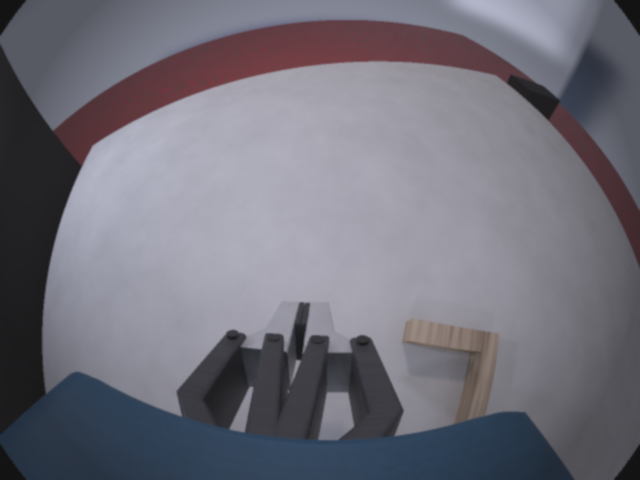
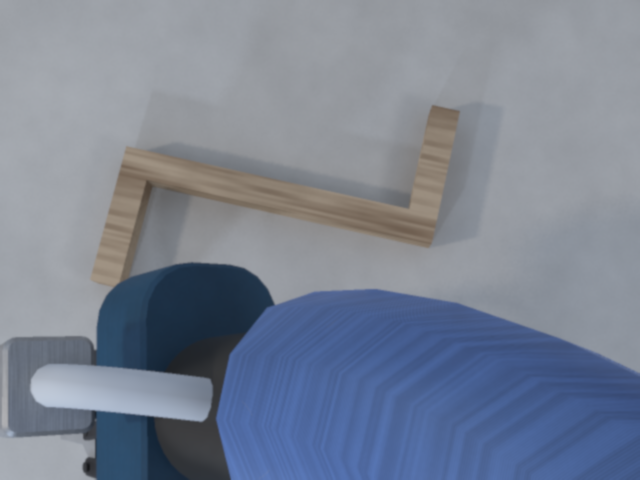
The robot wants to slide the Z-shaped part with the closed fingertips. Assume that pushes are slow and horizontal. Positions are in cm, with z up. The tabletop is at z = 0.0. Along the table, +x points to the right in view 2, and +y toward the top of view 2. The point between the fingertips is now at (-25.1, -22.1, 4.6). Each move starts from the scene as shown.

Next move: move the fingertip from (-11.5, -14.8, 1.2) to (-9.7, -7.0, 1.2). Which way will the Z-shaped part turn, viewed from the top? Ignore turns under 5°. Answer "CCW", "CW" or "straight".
CCW

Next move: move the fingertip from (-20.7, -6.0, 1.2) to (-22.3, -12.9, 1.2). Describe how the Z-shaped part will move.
It slides, and turns counterclockwise by about 25° (seen from above).

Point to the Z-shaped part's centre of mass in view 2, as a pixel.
(278, 197)

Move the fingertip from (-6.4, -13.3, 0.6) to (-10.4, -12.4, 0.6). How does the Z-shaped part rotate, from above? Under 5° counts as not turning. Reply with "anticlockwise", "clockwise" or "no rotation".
no rotation

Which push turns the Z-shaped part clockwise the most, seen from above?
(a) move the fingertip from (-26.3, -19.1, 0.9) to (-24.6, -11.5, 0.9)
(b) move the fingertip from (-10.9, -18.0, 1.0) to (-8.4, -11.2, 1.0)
(a)

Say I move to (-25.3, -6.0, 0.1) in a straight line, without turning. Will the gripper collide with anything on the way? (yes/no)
yes
